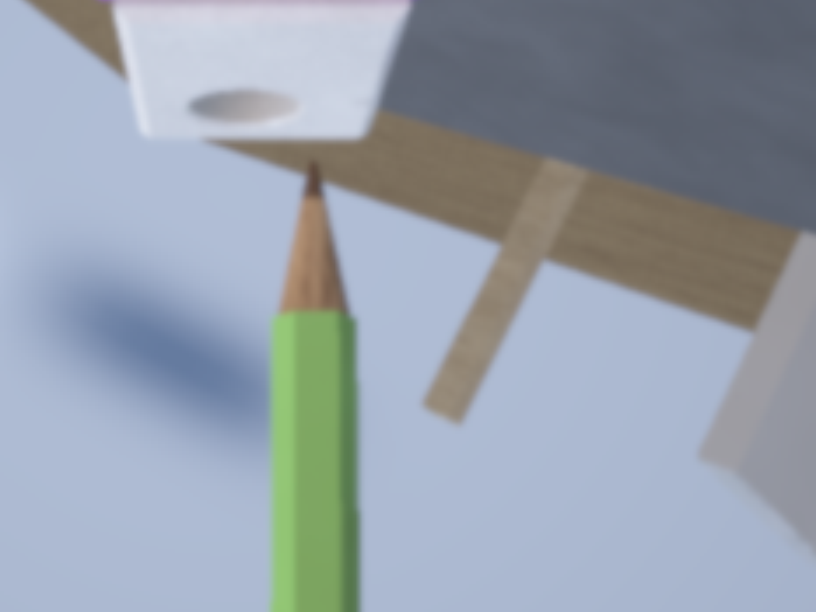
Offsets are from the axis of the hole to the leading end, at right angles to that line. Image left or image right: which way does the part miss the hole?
Image right

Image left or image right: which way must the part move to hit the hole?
Image left
